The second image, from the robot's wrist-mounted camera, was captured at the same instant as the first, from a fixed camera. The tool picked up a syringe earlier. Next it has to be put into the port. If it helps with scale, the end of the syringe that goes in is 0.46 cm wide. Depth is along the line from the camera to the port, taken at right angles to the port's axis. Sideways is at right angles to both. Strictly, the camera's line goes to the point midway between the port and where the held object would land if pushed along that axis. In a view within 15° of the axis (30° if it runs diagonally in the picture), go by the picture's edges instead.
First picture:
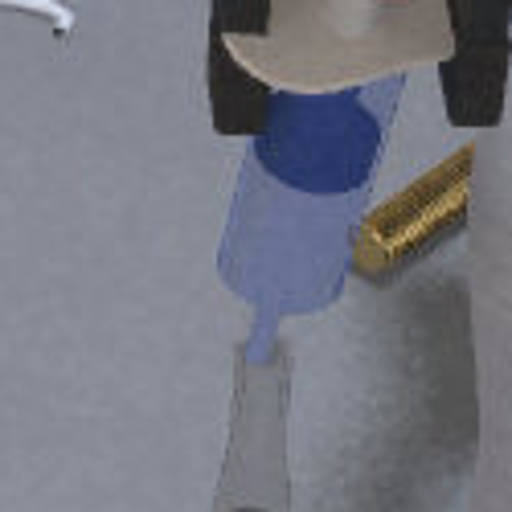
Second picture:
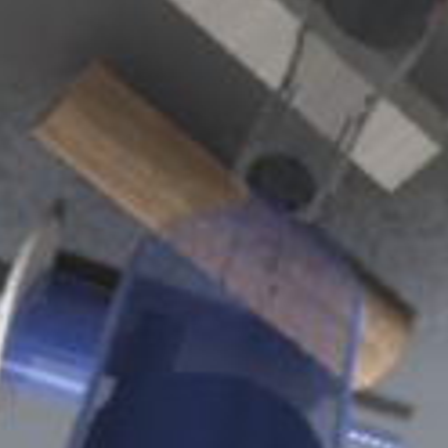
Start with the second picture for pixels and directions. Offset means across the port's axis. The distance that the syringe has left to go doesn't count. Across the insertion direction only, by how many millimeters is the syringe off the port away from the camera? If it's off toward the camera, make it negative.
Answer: +2.3 mm

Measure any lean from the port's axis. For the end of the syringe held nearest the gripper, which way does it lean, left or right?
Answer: right

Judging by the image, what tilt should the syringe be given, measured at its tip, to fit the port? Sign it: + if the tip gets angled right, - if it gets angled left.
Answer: 7.2°

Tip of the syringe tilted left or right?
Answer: Left

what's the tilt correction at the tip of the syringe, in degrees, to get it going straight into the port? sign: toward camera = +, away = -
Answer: +4.8°
